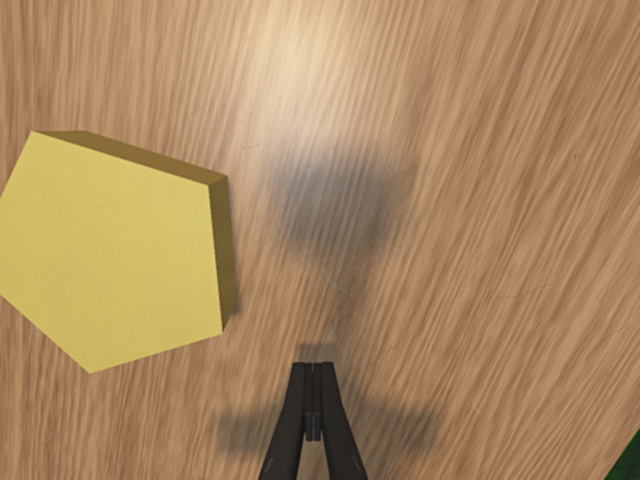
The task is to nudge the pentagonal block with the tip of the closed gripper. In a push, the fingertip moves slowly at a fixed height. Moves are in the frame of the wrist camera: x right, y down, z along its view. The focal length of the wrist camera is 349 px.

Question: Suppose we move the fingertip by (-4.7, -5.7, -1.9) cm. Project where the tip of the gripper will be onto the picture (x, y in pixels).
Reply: (149, 203)

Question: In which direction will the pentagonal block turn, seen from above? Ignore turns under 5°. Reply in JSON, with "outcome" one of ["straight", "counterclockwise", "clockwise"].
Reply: {"outcome": "counterclockwise"}

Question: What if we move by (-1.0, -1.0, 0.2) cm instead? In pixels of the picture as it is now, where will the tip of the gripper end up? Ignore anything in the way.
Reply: (285, 343)
